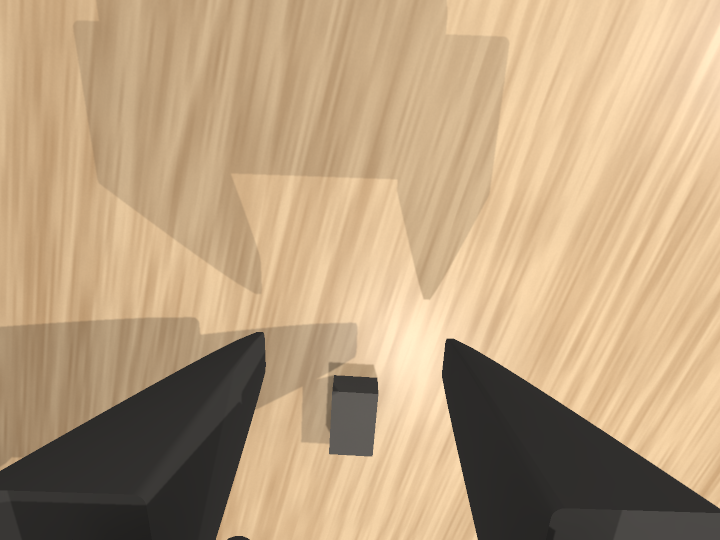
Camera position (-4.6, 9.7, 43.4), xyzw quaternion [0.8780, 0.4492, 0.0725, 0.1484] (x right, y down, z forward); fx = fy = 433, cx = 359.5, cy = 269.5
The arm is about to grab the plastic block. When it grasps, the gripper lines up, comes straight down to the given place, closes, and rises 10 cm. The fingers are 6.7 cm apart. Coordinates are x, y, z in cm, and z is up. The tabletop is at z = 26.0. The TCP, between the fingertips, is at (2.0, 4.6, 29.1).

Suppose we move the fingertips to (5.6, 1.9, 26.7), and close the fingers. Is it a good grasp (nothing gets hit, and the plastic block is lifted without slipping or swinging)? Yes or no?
Yes

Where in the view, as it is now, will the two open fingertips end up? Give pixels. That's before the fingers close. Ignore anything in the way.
(280, 411) and (426, 416)

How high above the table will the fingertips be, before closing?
0.7 cm

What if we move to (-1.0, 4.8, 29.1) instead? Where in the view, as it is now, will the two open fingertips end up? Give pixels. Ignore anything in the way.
(215, 289) and (403, 295)

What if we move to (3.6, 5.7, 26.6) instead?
(321, 335) and (475, 340)
